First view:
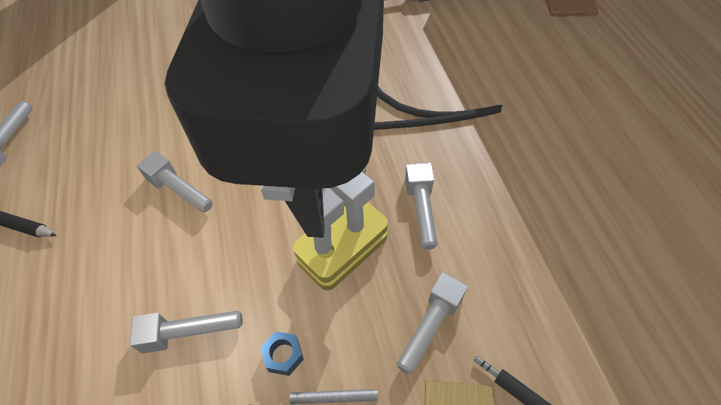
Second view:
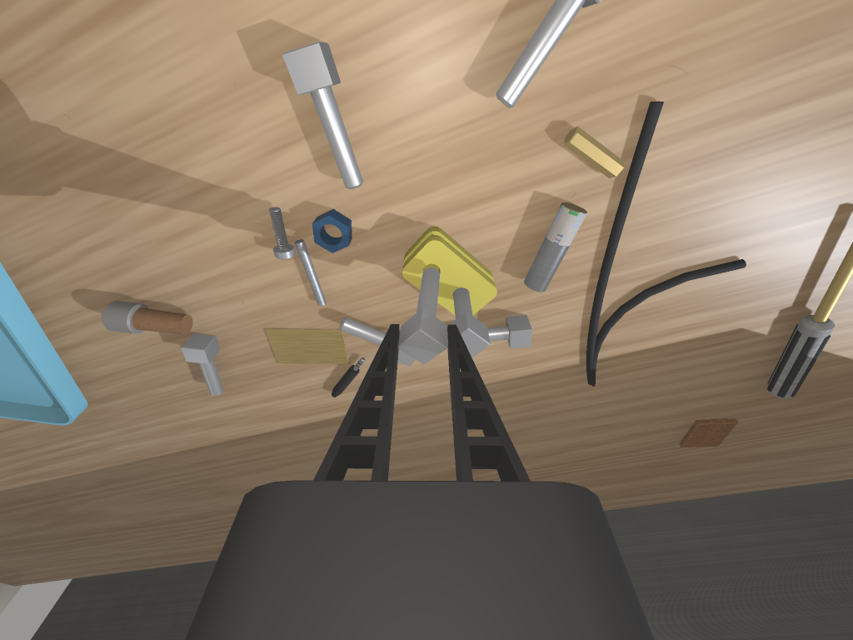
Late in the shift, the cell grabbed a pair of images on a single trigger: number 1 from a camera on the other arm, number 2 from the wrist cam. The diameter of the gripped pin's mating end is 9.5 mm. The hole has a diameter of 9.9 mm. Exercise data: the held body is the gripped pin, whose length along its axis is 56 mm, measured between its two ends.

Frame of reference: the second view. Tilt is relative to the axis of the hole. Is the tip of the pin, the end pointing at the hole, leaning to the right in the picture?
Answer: Yes
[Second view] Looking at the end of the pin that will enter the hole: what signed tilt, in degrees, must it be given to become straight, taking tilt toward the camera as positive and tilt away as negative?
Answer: -4°
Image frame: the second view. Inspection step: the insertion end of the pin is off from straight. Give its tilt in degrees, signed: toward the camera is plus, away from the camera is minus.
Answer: 4°
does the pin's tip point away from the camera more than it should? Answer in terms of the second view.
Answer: no
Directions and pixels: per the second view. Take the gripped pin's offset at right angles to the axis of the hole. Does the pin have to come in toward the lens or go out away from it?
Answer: out
